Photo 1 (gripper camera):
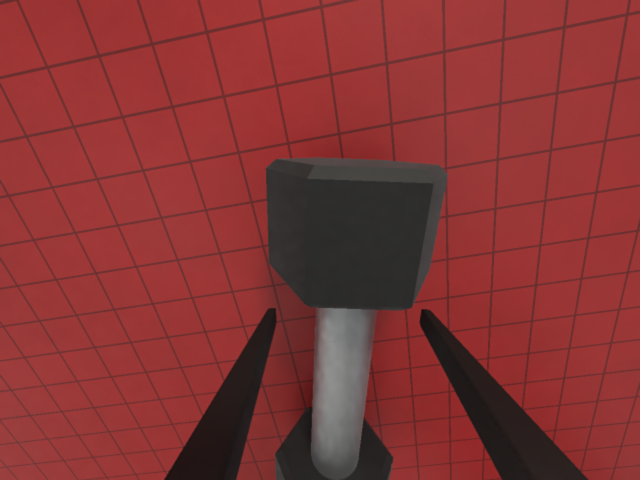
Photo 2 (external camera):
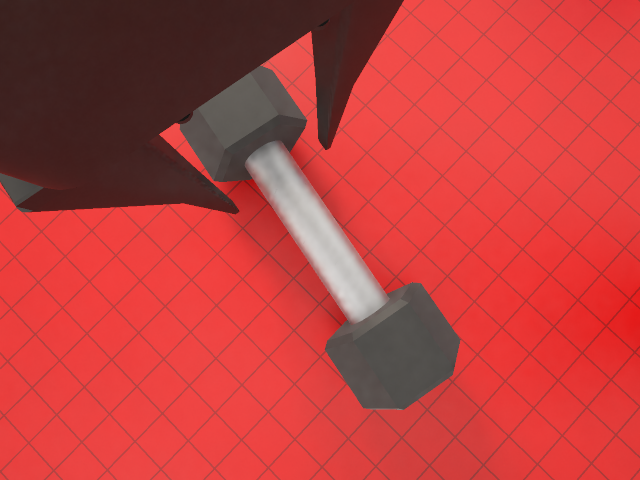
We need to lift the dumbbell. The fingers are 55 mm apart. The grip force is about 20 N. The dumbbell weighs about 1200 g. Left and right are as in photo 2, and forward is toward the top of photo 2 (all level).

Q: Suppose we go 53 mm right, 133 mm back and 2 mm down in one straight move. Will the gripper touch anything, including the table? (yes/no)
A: yes
